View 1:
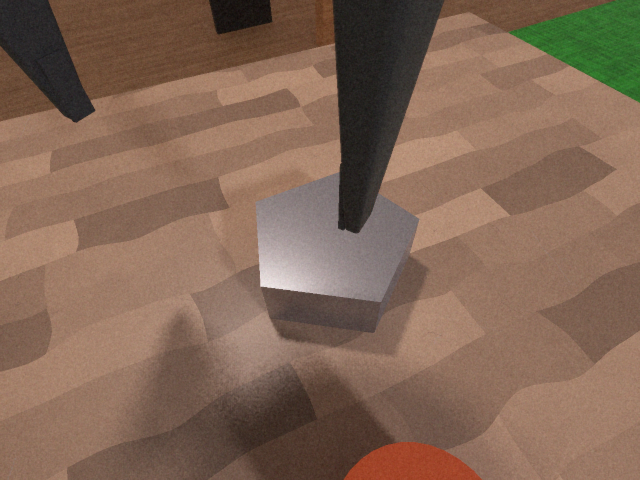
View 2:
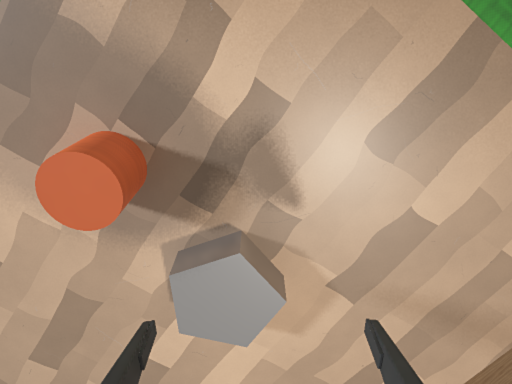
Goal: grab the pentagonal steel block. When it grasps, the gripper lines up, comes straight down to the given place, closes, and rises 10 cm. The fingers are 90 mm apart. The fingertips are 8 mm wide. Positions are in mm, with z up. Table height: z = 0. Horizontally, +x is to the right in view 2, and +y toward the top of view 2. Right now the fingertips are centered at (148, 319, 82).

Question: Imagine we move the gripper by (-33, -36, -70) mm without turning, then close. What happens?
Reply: A finger hits the pentagonal steel block on the way in.
